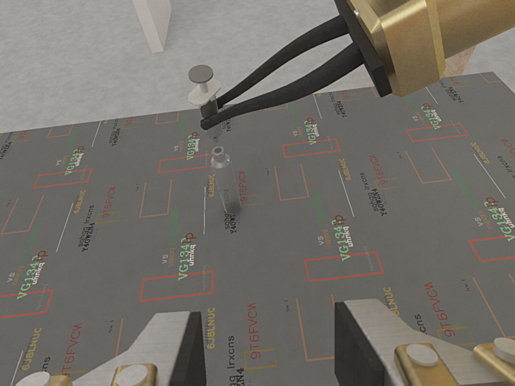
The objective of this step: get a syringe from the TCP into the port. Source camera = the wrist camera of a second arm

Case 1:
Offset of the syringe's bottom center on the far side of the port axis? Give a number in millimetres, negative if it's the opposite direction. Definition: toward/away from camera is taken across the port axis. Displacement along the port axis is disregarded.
-1

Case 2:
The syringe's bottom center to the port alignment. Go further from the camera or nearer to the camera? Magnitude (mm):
Further, 1 mm

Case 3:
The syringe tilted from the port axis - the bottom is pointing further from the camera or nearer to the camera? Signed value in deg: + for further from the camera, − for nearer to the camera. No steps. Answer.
8

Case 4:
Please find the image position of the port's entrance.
[217, 150]

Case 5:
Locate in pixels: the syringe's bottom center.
[215, 141]

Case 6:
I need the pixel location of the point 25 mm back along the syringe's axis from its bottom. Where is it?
[211, 120]

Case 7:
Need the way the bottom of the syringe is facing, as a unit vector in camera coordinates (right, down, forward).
[0.03, 0.49, 0.87]

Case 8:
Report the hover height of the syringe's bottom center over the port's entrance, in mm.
12 mm

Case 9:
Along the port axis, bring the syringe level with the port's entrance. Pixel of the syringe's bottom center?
[218, 151]
